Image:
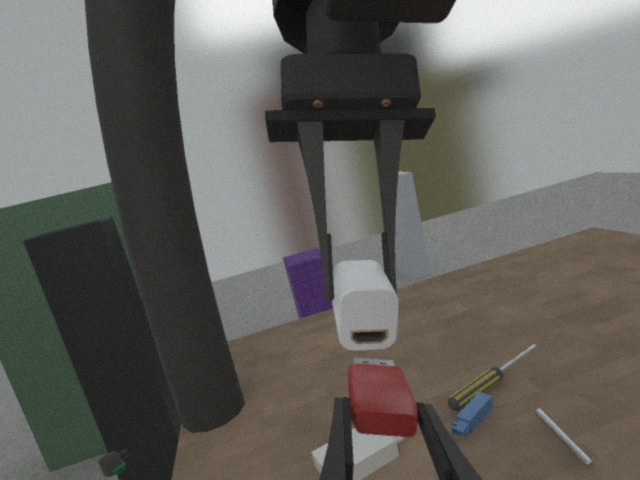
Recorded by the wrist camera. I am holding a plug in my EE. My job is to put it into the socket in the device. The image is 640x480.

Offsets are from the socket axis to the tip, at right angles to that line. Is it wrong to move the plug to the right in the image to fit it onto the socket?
No
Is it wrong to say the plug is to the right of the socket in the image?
Yes
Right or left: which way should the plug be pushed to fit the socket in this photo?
It should be pushed to the right.
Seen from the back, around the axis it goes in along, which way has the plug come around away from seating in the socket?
Clockwise
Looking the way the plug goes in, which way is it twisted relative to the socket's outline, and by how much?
Clockwise, 4°
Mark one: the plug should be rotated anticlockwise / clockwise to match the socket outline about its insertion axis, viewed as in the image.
anticlockwise
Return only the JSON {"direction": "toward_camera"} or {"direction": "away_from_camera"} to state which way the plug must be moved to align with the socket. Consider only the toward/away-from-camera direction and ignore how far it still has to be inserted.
{"direction": "away_from_camera"}
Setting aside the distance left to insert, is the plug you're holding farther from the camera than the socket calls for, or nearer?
Nearer
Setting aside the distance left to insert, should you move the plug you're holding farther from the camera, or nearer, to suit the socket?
Farther
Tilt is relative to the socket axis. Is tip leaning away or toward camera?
away
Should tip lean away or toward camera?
toward
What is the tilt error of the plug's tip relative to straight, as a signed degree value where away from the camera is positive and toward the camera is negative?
+13°
